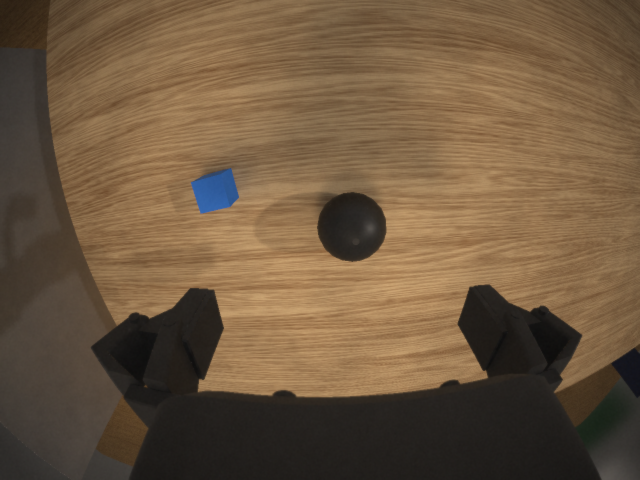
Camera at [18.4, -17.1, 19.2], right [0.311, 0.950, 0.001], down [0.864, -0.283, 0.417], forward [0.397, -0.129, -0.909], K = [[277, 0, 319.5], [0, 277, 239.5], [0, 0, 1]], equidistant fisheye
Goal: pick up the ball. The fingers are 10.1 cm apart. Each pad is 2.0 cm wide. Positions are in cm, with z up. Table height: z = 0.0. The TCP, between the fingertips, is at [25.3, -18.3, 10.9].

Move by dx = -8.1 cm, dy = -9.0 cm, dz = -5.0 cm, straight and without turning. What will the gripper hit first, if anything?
Nothing

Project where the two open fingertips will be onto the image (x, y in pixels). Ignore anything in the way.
[84, 182] and [220, 165]
